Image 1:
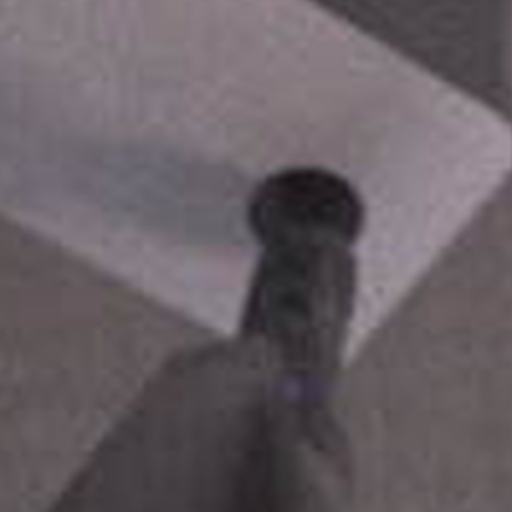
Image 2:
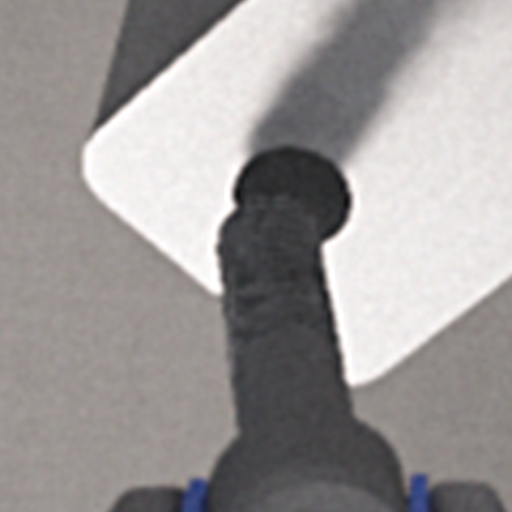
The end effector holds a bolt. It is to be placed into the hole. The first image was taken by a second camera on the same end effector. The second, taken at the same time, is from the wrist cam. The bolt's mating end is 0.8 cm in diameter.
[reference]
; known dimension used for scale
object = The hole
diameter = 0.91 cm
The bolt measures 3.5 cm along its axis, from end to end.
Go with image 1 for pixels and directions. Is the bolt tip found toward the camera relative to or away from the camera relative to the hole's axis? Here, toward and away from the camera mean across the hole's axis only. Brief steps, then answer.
Image 1: tip at [308, 269], hole at [305, 215]
Image 2: tip at [267, 239], hole at [292, 199]
Let g be the gap along the axis, d the offset away from image 1's camera, and s the offset to the right in image 1
s ≈ 0.6 mm
In image 1 it looks 4.0 mm out along the axis: 0.56 g + 0.83 d = 4.0
In image 2 it looks -1.4 mm across the axis (right is positive): -0.99 d - 0.16 s = -1.4
Solving: g = 5.2 mm, d = 1.3 mm
=> Away
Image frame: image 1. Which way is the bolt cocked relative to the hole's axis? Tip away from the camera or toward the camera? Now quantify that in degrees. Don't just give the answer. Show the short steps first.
If it were straight, the bolt would be seen about 35° from end-on
It's seen about 27° from end-on
Its back end leans 35 - 27 = 8° toward the camera, so its tip points away from the camera
=> Away, 8°
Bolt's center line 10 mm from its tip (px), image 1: [293, 330]
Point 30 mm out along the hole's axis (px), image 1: [279, 469]
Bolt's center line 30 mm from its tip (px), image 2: [308, 501]
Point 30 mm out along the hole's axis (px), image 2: [257, 453]
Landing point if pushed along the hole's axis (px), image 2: [273, 200]
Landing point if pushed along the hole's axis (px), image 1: [312, 230]
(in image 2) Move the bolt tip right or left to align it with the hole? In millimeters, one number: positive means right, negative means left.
1.4
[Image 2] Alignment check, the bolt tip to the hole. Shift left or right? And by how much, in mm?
Right, 1.4 mm
